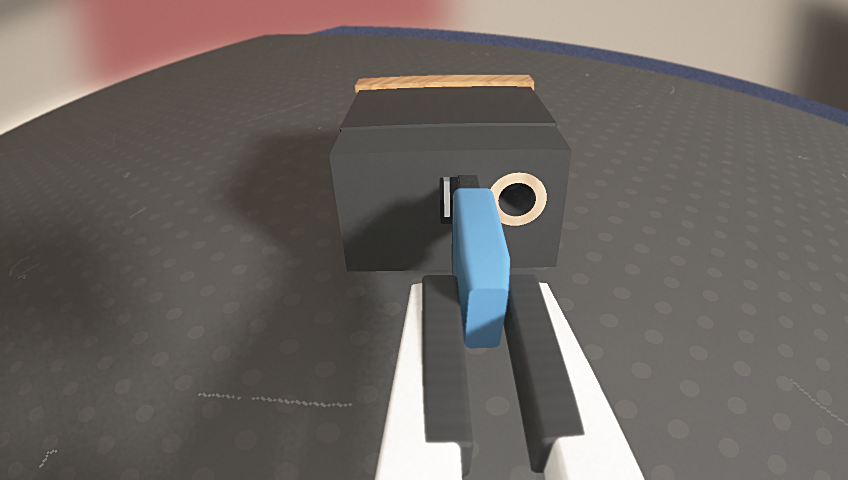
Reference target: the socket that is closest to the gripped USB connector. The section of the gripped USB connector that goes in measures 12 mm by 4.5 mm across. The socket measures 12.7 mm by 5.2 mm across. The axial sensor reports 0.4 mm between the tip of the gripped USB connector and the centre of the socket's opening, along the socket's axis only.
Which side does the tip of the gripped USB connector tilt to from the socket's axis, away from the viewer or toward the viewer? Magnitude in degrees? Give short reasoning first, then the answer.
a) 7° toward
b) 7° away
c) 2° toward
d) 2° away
Tip at (466, 197)
30 mm back along its center line: (479, 279)
If it were straight, that would be at (476, 275)
The difference has a component of 4.2 px away from the viewer
At about 4.25 px/mm, that's 4.2 / 4.25 = 1.0 mm
Its rear end leans asin(1.0 / 30) = 2° that way, so its tip points toward the viewer
Final answer: c

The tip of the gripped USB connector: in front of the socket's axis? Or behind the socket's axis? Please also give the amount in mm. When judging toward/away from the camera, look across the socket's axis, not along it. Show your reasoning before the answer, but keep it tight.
Tip at (466, 197), socket at (450, 201)
Gap along the axis ≈ 0.4 mm
Pushed straight in, it lands at (466, 196)
Its miss has a component of 3.2 px toward the viewer
Scale that way ≈ 3.69 px/mm
Offset = 3.2 / 3.69 = 0.9 mm
Final answer: 0.9 mm in front

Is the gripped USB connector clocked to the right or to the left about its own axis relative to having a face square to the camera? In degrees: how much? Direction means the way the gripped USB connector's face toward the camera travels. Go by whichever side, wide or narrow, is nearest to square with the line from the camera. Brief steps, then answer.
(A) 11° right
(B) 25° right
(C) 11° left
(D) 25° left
Across its tip, its midline runs from (457, 197) to (476, 197)
Square to the camera, that would run from (457, 198) to (475, 195)
So it's rolled about 11° to the right
Final answer: A

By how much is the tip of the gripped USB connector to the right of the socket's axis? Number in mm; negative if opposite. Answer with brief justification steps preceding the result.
Tip at (466, 197), socket at (450, 201)
Gap along the axis ≈ 0.4 mm
Pushed straight in, it lands at (466, 196)
Its miss has a component of 16.0 px to the right
Scale that way ≈ 4.22 px/mm
Offset = 16.0 / 4.22 = 3.8 mm
Final answer: 3.8

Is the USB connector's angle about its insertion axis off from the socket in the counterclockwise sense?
No.

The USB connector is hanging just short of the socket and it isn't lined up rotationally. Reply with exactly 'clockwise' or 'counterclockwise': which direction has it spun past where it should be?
clockwise
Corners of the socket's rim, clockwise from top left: (439, 177), (461, 176), (461, 223), (440, 224)
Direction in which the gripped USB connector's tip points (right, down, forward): [-0.01, -0.58, 0.81]
